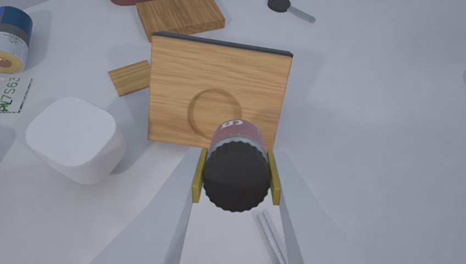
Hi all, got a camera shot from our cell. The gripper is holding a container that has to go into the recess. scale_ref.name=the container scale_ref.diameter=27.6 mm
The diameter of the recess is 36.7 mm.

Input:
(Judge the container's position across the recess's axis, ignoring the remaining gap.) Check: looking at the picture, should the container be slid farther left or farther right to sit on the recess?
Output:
Farther left

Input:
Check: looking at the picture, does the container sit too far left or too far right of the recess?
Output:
Too far right

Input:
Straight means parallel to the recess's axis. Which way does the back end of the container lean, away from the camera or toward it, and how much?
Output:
Toward the camera, 4 degrees.

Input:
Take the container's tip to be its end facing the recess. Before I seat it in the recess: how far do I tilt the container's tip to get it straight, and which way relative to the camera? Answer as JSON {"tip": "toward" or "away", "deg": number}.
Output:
{"tip": "toward", "deg": 4}

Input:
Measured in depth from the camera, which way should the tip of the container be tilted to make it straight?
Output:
Toward the camera
